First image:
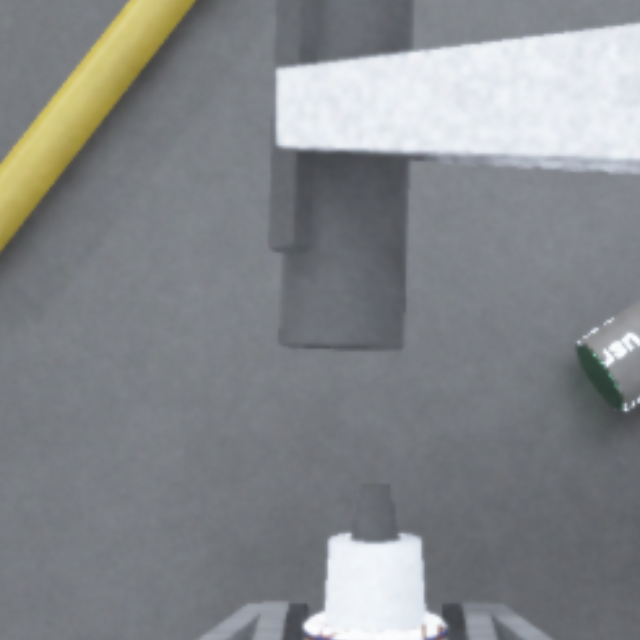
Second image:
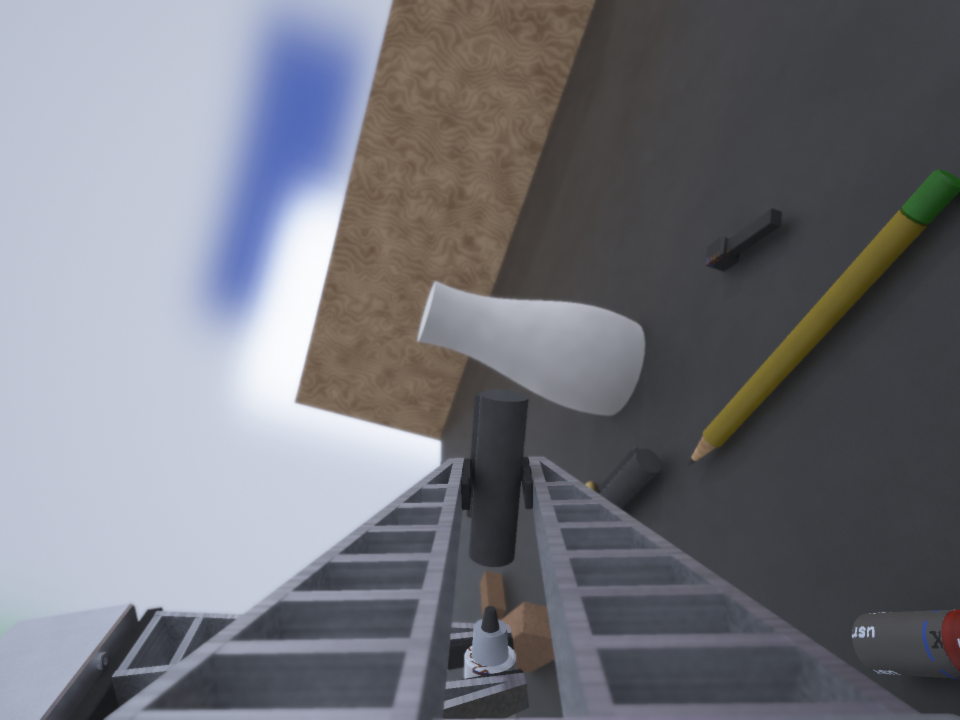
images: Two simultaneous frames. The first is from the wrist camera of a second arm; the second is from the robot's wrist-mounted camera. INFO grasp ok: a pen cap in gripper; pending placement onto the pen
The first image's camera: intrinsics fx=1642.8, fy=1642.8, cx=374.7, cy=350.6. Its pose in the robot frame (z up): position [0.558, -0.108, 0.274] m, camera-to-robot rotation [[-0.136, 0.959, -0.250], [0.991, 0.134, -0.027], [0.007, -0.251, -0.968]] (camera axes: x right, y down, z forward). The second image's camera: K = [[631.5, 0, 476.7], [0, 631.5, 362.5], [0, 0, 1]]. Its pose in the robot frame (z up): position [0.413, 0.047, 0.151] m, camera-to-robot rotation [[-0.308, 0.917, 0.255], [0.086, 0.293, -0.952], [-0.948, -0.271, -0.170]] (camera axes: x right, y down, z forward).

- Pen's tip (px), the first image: [375, 485]
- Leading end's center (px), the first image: [341, 348]
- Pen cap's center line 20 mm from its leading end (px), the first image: [347, 167]
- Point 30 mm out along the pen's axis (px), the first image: [375, 211]
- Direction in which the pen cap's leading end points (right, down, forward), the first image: [-0.03, 1.00, -0.02]
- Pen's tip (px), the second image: [490, 609]
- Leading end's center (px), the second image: [491, 556]
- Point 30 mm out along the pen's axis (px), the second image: [490, 514]
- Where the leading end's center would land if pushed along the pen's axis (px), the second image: [491, 602]
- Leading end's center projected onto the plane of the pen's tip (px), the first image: [341, 484]

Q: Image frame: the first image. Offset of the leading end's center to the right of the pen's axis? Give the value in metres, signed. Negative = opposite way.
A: -0.0037

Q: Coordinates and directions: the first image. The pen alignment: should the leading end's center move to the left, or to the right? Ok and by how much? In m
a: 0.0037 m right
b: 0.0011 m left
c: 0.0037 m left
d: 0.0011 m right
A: a

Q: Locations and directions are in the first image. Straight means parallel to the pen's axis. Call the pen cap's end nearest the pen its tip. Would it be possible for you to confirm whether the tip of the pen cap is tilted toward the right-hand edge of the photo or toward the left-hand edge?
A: It is tilted toward the left-hand edge.

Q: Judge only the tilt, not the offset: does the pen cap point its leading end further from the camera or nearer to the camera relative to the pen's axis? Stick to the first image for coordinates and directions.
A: Nearer

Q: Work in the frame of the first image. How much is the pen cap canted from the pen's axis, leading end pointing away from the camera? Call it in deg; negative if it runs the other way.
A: -4

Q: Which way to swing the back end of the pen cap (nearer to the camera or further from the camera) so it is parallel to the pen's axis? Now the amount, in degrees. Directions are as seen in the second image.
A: 1° further
